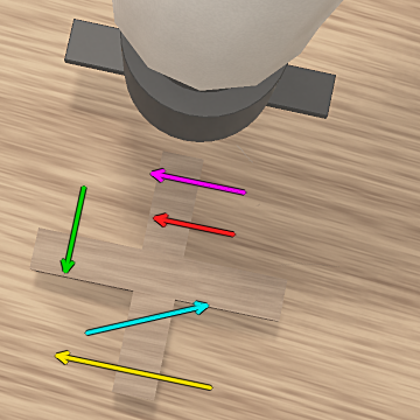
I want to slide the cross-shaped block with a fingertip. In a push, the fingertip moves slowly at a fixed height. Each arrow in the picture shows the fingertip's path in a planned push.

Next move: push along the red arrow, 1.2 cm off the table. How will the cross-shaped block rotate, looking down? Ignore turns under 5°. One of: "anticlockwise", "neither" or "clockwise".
anticlockwise
